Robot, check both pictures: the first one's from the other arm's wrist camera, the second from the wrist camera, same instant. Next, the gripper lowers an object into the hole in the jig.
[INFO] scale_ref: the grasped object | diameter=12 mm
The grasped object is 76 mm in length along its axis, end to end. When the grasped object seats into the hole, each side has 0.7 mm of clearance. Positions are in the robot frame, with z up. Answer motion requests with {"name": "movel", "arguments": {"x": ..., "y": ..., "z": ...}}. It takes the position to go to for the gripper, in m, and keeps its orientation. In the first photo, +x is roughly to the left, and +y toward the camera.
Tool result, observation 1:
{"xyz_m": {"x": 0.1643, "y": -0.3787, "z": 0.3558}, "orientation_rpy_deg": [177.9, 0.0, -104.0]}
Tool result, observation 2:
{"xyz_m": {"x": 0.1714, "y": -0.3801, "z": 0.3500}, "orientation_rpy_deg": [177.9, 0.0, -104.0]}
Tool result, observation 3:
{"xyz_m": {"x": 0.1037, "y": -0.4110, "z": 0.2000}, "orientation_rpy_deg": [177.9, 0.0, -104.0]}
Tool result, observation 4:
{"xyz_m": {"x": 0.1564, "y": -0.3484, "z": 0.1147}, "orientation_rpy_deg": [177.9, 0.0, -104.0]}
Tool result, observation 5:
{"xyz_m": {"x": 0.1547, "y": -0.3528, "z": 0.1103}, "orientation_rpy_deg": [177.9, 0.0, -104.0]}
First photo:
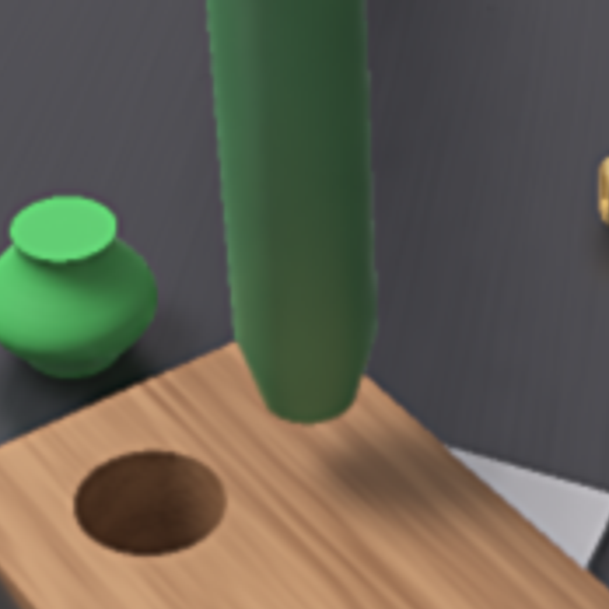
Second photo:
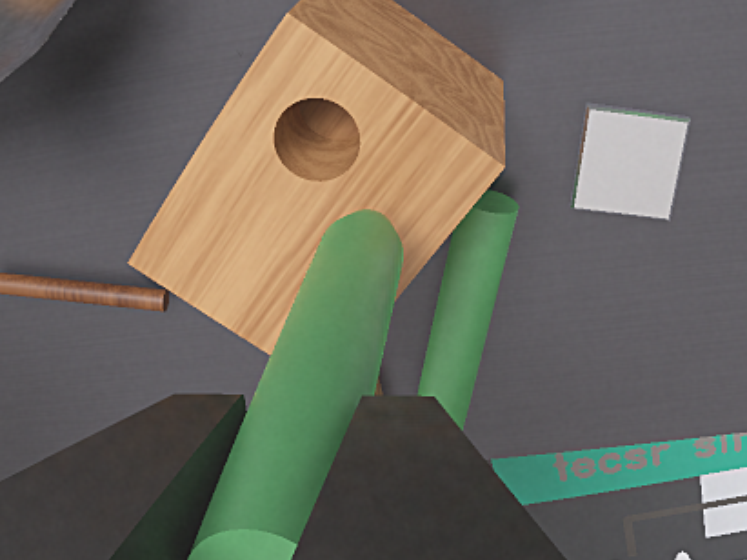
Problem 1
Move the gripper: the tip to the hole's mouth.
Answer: {"name": "movel", "arguments": {"x": 0.1683, "y": -0.3477, "z": 0.1016}}
